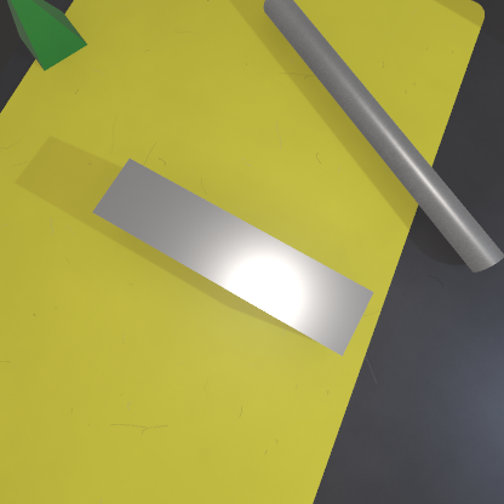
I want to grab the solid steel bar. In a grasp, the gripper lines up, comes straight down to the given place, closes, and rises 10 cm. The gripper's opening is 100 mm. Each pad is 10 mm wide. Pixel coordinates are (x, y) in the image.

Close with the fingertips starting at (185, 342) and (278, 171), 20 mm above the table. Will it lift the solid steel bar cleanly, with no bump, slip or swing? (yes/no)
yes
